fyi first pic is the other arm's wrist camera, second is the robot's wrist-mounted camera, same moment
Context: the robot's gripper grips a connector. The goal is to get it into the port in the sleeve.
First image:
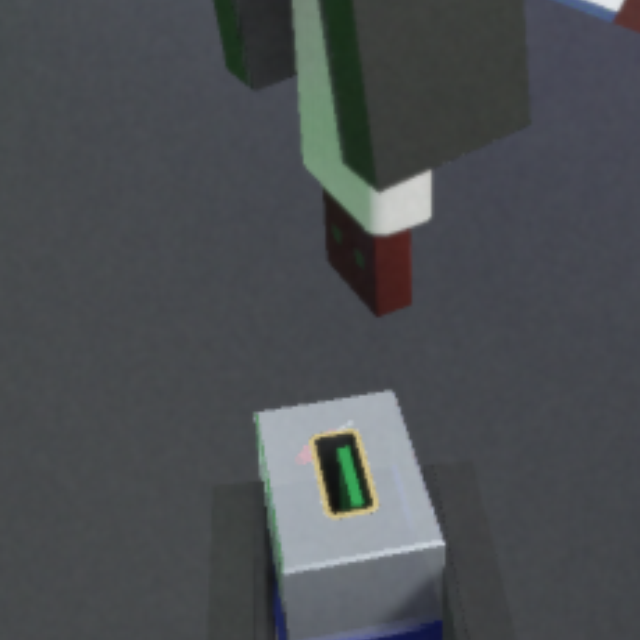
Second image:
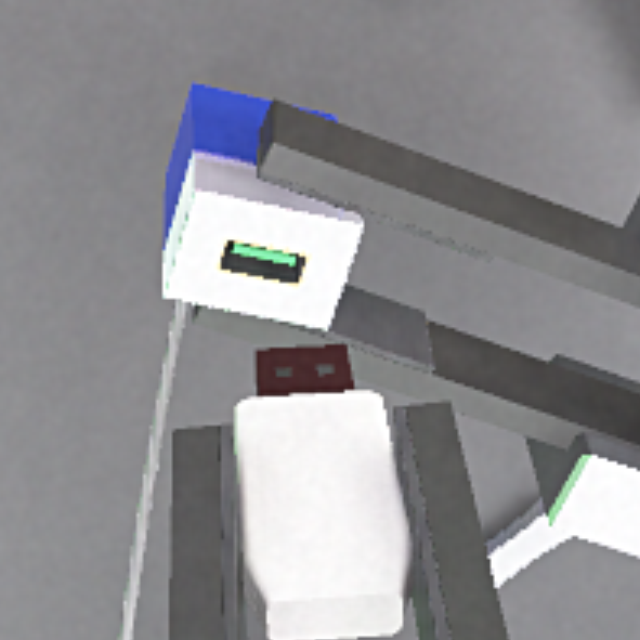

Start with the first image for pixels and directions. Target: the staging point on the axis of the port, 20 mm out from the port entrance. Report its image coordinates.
[335, 344]
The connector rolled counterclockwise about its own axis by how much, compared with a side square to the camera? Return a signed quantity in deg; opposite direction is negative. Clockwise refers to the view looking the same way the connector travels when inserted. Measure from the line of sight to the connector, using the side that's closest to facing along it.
26.9
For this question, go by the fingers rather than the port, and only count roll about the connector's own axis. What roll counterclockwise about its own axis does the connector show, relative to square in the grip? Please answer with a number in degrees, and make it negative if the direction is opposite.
-3.4
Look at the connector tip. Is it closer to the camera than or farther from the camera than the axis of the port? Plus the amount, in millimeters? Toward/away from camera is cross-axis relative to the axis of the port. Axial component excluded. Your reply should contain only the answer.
Closer, 2 mm
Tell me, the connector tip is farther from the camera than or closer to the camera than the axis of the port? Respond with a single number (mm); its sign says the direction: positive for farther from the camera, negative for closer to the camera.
-2
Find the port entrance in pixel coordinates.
[342, 472]
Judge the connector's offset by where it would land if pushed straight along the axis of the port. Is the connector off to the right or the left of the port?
It's off to the right.
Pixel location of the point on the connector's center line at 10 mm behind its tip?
[365, 206]
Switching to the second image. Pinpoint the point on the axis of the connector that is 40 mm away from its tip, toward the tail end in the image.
[330, 585]
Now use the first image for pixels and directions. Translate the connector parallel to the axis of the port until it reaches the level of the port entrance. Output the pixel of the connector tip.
[375, 480]
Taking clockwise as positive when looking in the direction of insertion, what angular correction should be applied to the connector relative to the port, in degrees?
16.5°
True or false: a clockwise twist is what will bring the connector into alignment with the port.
True
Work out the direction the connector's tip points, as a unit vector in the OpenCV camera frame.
[0.04, 0.89, 0.46]
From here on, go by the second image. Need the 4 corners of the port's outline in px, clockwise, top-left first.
[226, 239], [308, 256], [298, 285], [217, 269]
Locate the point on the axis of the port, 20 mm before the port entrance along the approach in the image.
[271, 337]
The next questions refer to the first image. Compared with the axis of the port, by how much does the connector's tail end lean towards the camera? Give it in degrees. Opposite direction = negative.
-0.3
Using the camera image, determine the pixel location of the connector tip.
[368, 283]
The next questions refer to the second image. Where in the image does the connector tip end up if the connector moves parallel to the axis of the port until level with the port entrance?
[284, 244]
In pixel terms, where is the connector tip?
[300, 360]
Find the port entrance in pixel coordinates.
[263, 262]
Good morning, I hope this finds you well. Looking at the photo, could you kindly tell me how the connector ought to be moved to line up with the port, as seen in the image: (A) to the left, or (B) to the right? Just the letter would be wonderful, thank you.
A
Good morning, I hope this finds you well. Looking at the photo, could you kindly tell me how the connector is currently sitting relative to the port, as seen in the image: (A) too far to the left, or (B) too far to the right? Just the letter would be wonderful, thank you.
B
